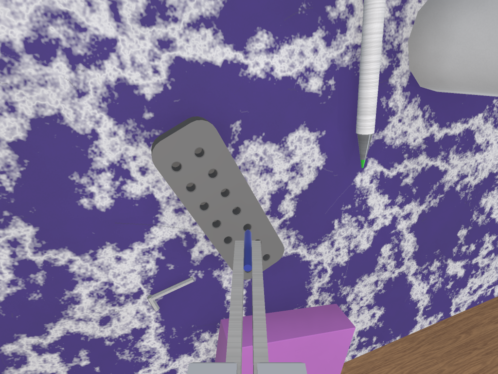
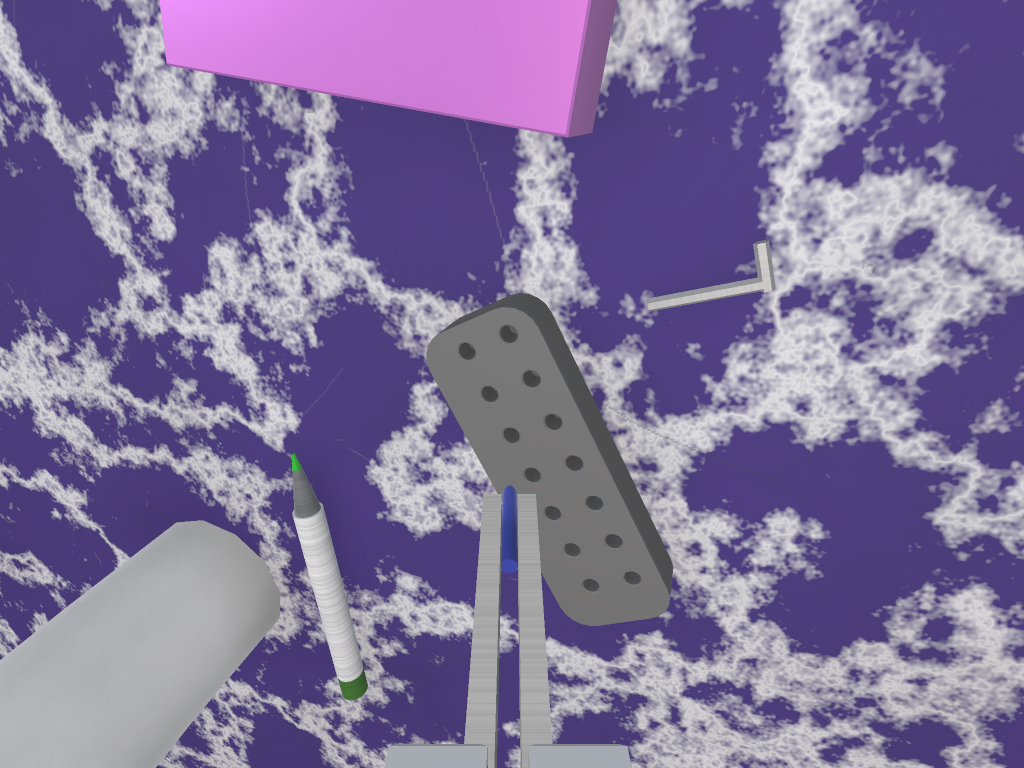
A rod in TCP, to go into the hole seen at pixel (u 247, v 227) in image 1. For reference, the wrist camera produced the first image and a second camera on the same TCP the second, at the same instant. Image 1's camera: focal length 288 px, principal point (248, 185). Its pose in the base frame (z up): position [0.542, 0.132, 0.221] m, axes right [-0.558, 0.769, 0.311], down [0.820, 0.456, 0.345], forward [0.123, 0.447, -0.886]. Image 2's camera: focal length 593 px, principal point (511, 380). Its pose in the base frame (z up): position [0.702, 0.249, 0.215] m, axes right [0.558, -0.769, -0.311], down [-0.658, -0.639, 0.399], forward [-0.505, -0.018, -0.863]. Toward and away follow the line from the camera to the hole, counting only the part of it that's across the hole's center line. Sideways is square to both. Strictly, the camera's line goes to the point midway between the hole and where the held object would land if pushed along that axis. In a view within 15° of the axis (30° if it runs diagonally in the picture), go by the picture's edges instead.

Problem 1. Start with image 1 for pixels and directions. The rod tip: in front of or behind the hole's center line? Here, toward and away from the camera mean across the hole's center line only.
In front
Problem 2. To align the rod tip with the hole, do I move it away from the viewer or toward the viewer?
Away
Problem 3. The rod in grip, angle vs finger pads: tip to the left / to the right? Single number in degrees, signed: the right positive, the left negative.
0
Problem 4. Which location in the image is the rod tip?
(247, 231)
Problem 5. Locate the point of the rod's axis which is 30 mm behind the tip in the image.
(247, 261)
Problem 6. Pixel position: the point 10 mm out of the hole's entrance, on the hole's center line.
(252, 235)
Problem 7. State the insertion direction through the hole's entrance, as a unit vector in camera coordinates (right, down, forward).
[-0.31, -0.34, 0.89]
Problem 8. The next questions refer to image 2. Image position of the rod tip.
(509, 488)
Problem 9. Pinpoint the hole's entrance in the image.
(511, 436)
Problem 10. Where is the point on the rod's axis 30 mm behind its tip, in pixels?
(509, 553)
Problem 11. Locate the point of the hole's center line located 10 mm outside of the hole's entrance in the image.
(501, 451)
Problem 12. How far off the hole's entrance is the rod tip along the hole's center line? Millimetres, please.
17.5 mm
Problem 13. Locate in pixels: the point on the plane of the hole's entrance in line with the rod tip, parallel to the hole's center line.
(526, 459)
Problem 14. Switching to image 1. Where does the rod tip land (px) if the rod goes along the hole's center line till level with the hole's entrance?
(239, 218)
